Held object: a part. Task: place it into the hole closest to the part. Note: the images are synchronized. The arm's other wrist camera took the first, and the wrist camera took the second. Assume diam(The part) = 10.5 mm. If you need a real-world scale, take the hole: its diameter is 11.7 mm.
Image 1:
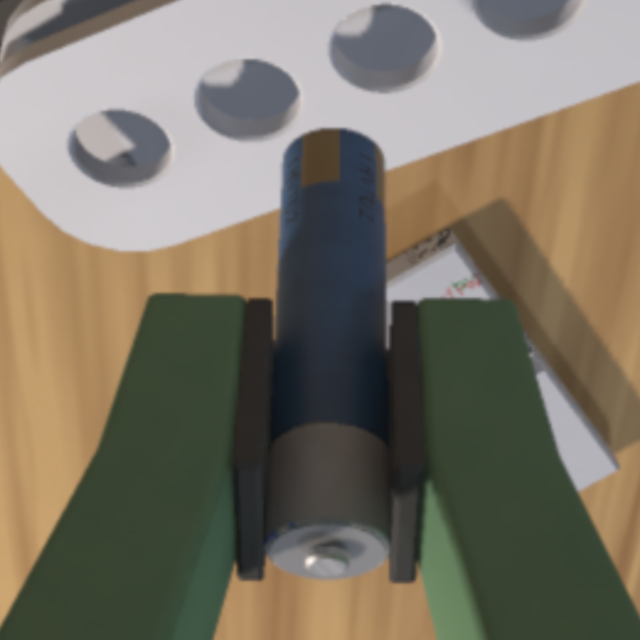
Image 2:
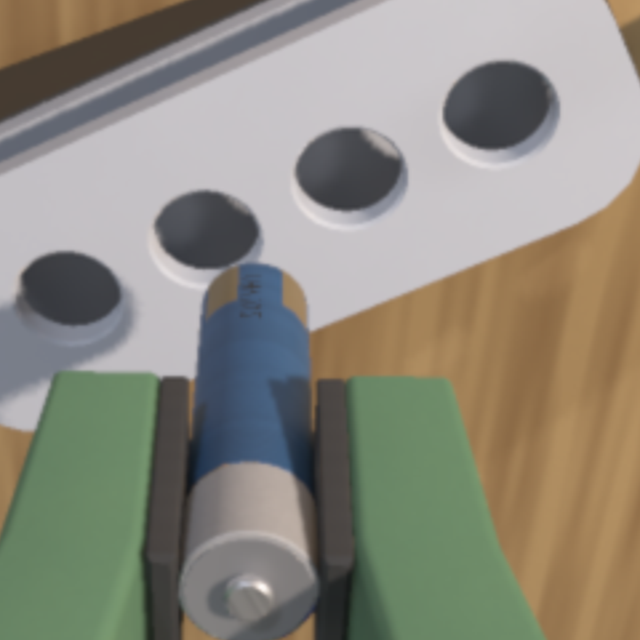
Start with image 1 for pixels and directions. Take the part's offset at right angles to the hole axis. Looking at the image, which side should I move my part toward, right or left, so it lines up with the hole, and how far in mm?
Right, 5.5 mm

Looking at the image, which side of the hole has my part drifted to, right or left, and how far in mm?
Left, 5.5 mm

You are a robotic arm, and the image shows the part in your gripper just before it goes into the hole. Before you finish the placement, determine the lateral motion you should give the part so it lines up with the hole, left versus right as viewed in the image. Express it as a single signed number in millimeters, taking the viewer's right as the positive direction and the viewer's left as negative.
+5.5 mm

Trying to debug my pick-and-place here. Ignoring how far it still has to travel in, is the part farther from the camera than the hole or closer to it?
Farther

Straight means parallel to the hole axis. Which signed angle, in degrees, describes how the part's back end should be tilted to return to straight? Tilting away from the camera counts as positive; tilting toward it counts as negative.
-5°

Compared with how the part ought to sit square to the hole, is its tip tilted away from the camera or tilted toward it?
Toward it
